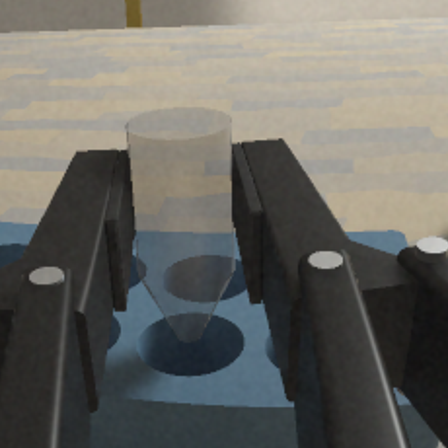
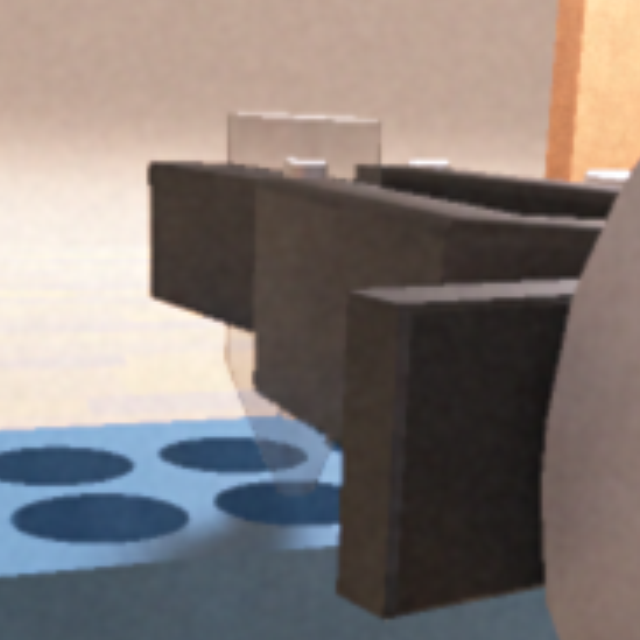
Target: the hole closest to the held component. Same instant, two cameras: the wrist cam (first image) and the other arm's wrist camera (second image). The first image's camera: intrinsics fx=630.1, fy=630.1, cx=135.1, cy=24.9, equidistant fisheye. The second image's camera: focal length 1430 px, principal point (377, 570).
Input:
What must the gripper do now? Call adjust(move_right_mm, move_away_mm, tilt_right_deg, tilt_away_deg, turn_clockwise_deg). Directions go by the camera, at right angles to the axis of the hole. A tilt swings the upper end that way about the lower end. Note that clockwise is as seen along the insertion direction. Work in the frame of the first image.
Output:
adjust(0.3, -0.4, 0, 0, 0)
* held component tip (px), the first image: (189, 335)
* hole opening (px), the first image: (190, 342)
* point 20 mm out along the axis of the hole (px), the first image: (187, 273)
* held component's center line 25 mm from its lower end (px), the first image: (185, 246)
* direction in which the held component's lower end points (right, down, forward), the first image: [0.07, 0.99, 0.15]
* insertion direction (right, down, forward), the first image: [0.07, 0.99, 0.15]
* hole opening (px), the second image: (297, 502)
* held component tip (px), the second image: (294, 490)
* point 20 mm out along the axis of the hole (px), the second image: (301, 372)
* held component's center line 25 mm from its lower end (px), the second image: (299, 325)
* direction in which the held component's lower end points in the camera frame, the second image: [-0.05, 0.95, 0.32]
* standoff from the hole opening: 1.8 mm
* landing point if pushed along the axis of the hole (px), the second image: (294, 501)
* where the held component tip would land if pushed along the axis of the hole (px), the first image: (189, 341)
